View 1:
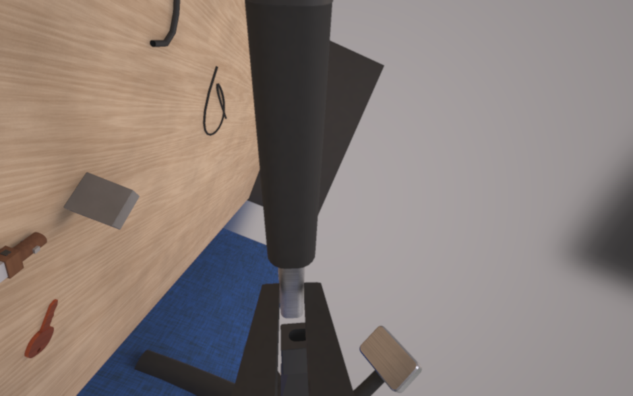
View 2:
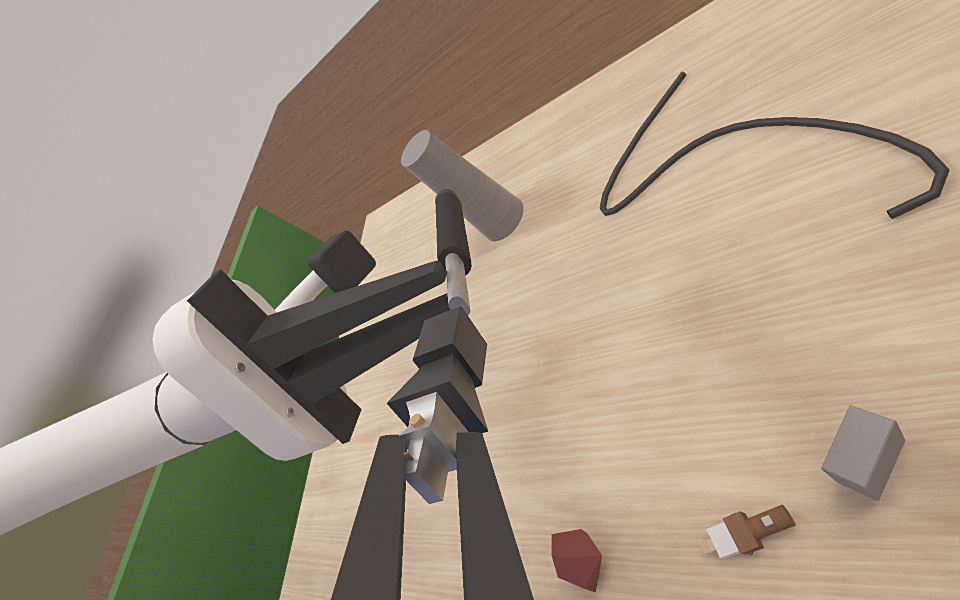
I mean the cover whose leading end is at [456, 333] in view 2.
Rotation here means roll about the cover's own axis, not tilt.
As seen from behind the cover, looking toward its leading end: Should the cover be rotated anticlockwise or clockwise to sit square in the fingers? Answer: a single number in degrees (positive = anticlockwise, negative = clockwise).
-32.3
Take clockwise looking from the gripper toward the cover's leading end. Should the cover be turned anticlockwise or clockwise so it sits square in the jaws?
clockwise
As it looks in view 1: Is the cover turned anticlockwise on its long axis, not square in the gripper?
no
